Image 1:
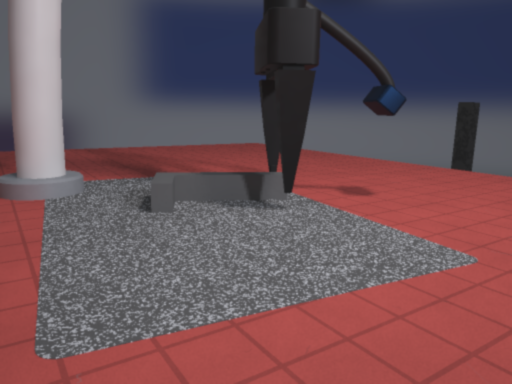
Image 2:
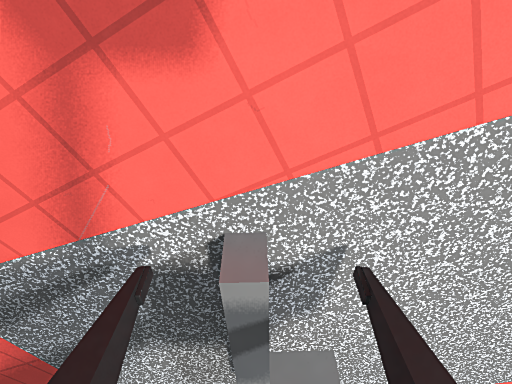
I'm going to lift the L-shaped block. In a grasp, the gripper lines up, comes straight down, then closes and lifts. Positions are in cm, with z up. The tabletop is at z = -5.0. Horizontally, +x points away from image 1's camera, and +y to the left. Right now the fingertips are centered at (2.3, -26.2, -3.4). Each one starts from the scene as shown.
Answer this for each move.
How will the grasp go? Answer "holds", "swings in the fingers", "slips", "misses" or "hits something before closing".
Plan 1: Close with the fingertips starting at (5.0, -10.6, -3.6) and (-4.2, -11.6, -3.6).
misses
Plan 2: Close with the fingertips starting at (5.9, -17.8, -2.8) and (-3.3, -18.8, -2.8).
holds
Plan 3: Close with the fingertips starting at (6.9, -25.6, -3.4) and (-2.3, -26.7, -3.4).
holds
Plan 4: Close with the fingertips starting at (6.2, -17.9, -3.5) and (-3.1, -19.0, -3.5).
holds
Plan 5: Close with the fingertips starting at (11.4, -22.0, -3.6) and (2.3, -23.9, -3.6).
hits something before closing
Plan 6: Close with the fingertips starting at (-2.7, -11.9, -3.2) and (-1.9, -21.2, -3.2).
holds
